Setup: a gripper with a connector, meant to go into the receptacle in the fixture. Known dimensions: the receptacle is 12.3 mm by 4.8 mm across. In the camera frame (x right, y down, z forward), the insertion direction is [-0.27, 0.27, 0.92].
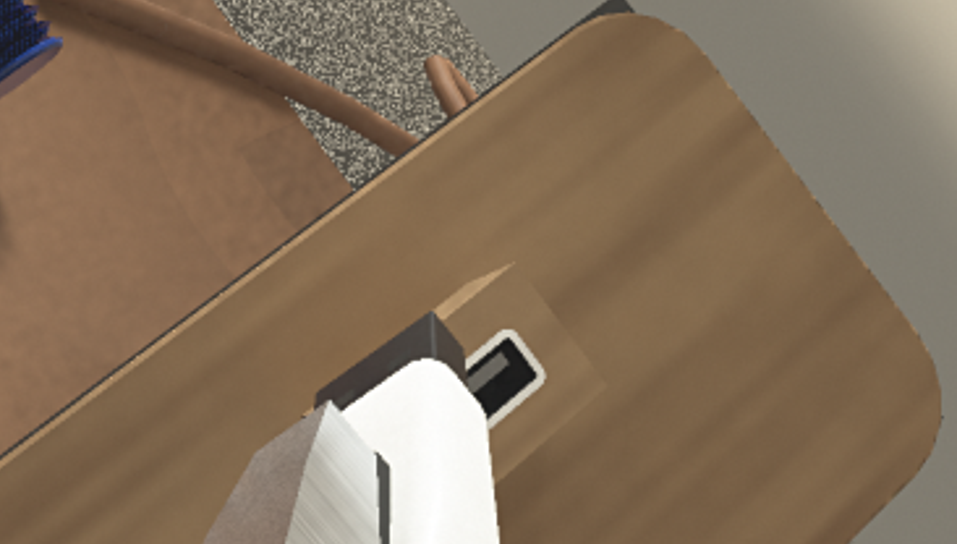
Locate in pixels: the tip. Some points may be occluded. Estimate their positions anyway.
(389, 371)
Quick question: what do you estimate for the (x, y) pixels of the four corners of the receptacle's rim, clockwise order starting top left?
(411, 415), (508, 335), (538, 376), (442, 458)
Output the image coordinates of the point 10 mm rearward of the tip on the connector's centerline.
(388, 426)
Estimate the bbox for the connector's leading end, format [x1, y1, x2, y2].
[313, 308, 465, 433]
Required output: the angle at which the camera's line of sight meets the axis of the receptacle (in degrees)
19
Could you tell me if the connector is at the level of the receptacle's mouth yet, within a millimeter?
No
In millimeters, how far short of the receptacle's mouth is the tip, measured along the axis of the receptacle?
19.8 mm
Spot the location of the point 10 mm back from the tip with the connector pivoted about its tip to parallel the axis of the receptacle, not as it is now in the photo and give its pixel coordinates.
(425, 359)
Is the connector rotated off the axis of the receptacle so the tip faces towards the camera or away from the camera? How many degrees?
24° away
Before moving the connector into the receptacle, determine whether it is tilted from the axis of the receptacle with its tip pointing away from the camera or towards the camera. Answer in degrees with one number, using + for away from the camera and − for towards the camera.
24
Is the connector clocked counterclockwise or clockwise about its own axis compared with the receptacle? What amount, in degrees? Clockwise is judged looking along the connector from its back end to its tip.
3° counterclockwise
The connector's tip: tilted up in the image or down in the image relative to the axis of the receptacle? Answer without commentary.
Up
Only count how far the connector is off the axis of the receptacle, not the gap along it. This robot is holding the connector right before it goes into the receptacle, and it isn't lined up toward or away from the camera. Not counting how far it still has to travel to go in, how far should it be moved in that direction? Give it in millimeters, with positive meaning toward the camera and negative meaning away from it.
-13.3 mm
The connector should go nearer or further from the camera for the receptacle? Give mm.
Further, 13.3 mm.
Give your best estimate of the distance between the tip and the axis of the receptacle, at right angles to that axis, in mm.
13.9
